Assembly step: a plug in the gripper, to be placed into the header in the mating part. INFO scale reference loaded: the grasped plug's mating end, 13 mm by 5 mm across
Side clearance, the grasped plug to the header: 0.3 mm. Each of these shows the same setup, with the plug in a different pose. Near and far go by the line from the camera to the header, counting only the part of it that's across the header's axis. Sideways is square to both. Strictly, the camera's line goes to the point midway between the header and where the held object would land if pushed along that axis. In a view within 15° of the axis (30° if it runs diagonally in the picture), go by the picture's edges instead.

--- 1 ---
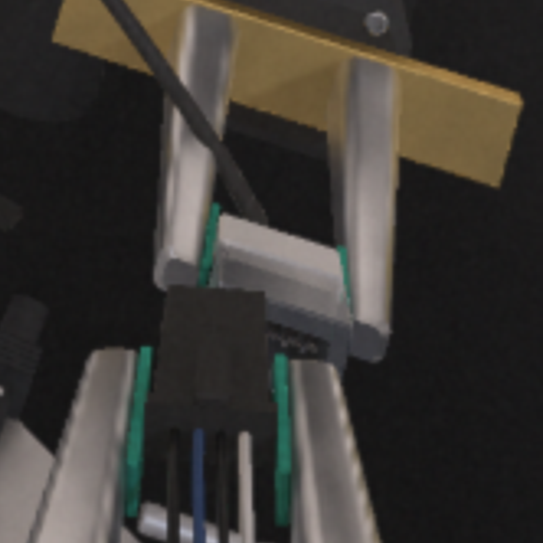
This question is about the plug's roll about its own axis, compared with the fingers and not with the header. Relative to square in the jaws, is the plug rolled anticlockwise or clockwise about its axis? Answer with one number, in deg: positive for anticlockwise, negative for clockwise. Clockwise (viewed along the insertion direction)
-1

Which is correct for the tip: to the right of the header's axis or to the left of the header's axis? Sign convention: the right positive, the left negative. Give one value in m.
-0.0078

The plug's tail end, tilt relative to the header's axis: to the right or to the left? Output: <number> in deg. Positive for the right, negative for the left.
0

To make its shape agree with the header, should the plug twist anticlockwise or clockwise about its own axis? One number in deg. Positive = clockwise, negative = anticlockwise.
13

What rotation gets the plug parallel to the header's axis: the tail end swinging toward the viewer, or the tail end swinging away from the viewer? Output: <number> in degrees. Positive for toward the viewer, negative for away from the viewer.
0

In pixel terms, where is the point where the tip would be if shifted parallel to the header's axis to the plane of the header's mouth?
[215, 306]

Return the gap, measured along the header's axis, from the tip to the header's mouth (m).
0.0002 m

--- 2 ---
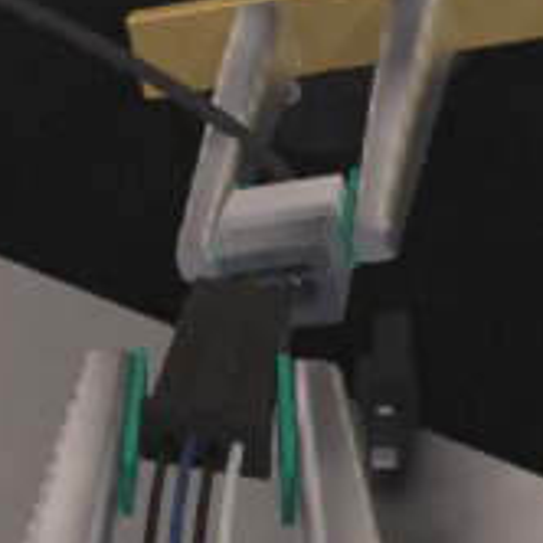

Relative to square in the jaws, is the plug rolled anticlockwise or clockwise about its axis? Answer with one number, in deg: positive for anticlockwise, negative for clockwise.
1

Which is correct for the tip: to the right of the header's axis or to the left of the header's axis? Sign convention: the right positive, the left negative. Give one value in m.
-0.0028

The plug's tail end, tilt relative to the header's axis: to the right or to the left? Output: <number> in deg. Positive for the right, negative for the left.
3

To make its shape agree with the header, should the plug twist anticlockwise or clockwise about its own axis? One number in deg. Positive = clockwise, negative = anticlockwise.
-15

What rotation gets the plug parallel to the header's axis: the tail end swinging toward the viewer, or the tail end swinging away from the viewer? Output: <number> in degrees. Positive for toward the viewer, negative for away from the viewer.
1

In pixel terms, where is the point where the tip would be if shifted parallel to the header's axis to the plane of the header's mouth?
[257, 260]

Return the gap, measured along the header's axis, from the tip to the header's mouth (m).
0.0108 m

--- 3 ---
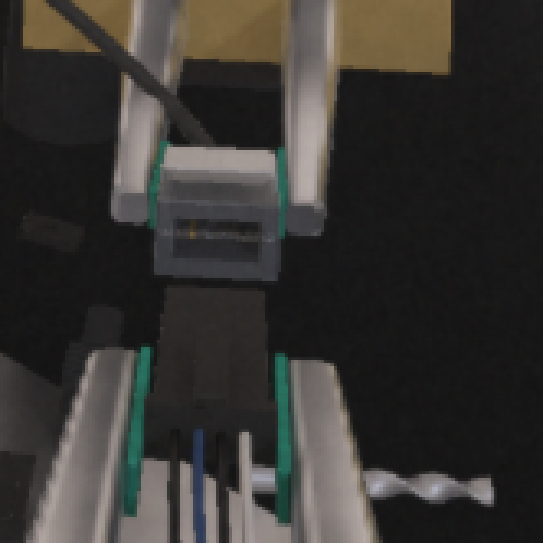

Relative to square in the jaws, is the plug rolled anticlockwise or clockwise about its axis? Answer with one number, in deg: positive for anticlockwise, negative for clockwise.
0

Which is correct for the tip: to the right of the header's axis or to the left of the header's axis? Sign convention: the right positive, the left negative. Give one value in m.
0.0000

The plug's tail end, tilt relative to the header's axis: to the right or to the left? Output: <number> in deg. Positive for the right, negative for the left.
0

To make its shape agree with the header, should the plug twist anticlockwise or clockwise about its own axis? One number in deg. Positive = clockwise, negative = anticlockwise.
0

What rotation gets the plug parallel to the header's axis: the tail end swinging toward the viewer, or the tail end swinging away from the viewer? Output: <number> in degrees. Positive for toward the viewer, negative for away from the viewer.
0

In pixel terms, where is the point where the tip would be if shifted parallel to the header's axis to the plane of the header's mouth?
[216, 240]

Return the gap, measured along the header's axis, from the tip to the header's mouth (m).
0.0203 m
